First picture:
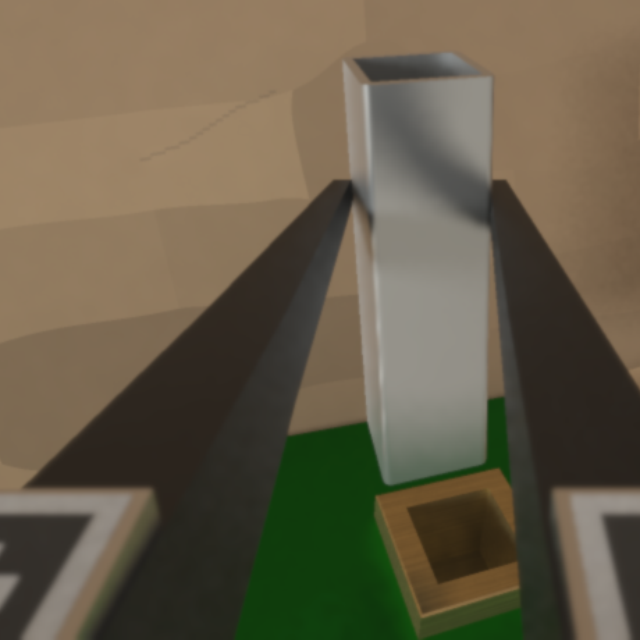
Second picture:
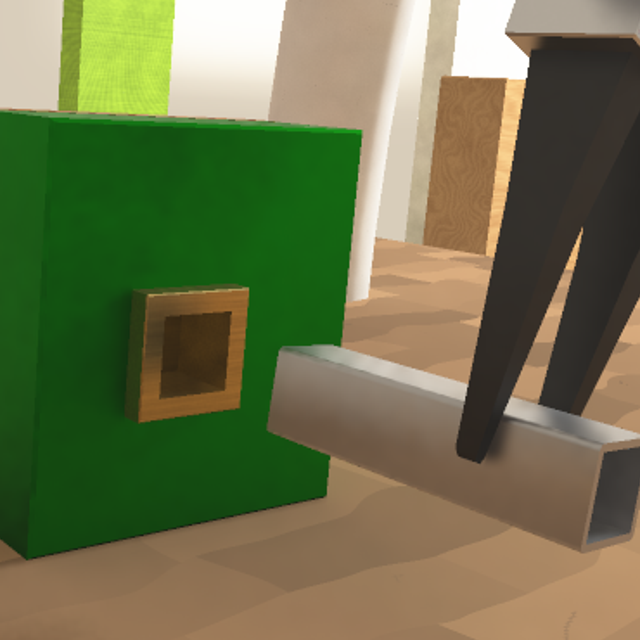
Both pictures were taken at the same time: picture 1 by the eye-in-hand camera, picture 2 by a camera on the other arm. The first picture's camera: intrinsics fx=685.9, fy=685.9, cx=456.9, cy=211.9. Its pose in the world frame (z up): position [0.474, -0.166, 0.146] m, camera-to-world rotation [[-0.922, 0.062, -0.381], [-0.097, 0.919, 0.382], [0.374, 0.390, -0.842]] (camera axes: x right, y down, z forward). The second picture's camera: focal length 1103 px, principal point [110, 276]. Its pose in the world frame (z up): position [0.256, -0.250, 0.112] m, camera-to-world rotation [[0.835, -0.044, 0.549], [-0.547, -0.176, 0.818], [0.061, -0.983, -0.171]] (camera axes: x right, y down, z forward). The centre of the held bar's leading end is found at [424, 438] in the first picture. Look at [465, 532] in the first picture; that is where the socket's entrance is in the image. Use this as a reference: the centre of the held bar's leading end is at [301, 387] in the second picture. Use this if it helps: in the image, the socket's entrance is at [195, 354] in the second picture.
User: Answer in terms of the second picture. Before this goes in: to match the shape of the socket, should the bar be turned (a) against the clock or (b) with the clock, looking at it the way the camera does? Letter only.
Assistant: a

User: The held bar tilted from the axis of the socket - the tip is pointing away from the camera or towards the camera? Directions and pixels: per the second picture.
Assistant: towards

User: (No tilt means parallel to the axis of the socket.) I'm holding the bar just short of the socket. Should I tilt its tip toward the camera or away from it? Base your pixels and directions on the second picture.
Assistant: Away from the camera.

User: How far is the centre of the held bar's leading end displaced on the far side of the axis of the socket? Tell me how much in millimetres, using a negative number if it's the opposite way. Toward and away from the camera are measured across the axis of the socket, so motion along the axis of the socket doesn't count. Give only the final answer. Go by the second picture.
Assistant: 11.0

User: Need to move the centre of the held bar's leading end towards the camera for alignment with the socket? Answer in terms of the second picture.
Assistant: yes

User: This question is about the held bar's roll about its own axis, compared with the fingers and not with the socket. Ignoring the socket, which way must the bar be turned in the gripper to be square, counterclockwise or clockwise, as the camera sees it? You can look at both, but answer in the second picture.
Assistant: It must be turned clockwise in the gripper.

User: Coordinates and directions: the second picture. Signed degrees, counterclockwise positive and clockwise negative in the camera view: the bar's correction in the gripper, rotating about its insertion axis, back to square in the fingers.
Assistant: -17°

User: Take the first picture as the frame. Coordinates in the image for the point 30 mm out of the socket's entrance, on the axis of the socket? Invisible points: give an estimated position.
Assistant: [480, 421]

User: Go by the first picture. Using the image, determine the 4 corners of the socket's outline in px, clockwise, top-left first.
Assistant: [406, 507], [488, 488], [528, 558], [438, 584]

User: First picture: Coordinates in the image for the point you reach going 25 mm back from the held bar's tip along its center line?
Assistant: [421, 333]

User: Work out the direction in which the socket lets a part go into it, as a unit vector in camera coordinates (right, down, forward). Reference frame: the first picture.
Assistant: [-0.10, 0.92, 0.38]

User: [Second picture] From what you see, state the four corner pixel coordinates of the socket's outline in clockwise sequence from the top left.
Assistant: [165, 316], [231, 311], [225, 390], [159, 399]

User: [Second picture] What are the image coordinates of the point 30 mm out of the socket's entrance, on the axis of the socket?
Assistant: [278, 386]

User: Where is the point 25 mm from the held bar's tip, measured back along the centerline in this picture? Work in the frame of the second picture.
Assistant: [391, 417]

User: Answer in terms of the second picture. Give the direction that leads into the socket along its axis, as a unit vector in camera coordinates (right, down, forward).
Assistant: [-0.55, -0.18, 0.82]

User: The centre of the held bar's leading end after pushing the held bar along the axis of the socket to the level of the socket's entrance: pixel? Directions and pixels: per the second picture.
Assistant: [229, 360]

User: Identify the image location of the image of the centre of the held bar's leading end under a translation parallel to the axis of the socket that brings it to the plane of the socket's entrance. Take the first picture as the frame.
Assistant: [414, 535]

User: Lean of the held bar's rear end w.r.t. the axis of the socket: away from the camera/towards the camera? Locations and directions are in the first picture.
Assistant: towards

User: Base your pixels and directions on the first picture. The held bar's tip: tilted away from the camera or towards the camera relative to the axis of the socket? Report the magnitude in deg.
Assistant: 2 degrees away
